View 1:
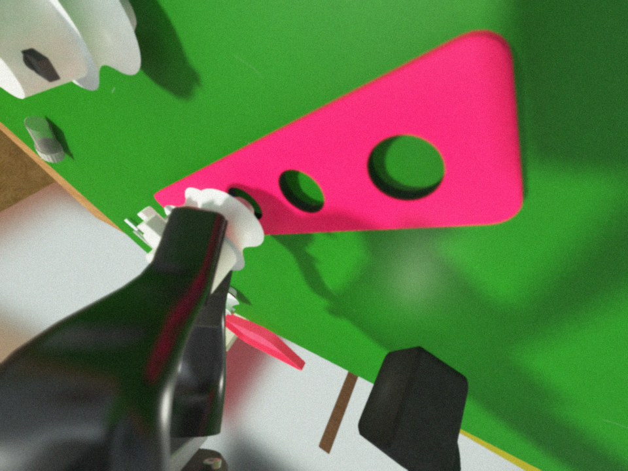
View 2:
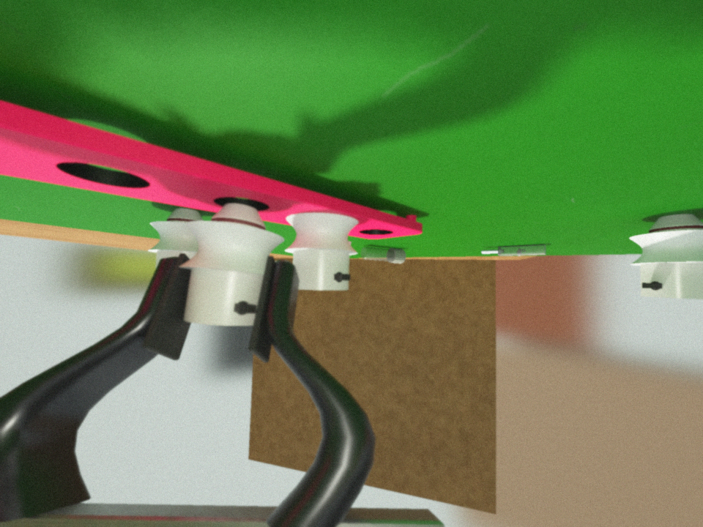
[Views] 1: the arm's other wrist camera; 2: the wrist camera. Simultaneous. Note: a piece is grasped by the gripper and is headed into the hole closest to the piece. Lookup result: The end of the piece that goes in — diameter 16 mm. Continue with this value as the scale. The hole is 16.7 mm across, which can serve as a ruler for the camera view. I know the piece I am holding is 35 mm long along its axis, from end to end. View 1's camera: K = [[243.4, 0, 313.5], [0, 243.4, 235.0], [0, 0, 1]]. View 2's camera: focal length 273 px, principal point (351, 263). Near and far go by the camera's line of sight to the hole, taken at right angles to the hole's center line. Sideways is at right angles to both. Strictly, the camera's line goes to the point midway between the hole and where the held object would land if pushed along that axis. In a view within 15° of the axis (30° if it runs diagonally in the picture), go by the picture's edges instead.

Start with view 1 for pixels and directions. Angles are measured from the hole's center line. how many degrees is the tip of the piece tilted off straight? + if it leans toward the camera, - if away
-4.7°
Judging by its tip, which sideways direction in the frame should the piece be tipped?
Right
